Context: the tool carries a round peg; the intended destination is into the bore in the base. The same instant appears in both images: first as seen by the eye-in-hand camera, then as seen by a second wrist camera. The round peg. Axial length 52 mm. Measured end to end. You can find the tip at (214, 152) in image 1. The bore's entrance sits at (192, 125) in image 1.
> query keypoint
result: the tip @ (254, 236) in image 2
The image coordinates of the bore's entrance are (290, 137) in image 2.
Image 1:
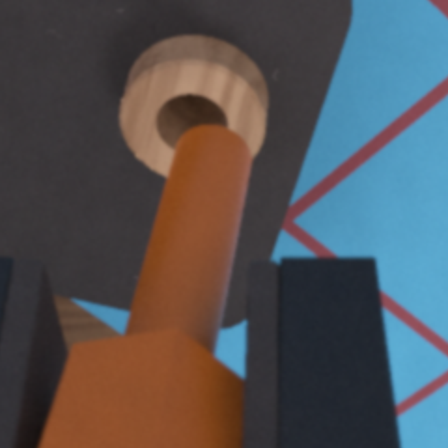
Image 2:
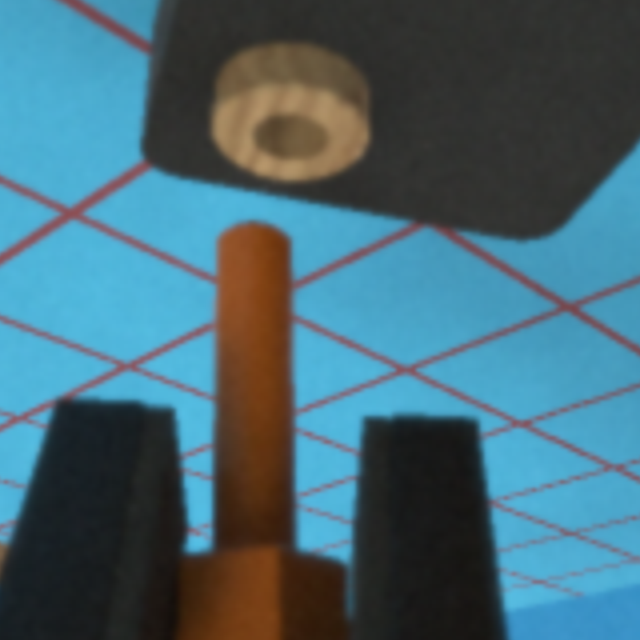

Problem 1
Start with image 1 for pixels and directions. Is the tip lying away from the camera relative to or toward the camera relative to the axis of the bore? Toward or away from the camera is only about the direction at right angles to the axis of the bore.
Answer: Toward
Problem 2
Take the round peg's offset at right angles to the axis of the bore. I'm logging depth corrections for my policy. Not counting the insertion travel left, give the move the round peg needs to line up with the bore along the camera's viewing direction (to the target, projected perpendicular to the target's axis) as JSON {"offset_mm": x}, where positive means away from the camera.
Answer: {"offset_mm": 3}
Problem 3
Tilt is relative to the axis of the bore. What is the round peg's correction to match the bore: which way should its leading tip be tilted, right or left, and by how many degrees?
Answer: Left, 2 degrees
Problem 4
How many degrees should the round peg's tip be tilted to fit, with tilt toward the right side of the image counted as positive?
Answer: -2°
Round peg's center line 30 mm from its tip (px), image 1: (159, 389)
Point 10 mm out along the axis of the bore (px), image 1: (181, 184)
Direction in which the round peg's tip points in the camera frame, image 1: [0.08, -0.59, 0.80]
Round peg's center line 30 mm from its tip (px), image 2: (254, 556)
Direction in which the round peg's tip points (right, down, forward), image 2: [-0.06, -0.90, 0.43]
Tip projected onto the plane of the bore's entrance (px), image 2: (258, 155)
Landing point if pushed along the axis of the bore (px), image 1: (222, 99)
